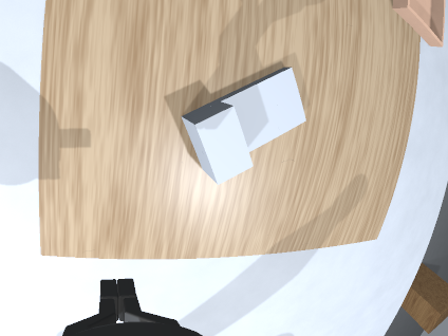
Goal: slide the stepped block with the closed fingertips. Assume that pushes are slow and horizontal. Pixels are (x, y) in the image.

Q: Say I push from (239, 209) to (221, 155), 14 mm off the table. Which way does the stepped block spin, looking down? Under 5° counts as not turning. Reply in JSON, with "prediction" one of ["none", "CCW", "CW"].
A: {"prediction": "CW"}

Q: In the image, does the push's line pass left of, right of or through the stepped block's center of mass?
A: Left of it

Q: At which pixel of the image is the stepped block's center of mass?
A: (238, 127)

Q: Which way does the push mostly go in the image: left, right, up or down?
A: up
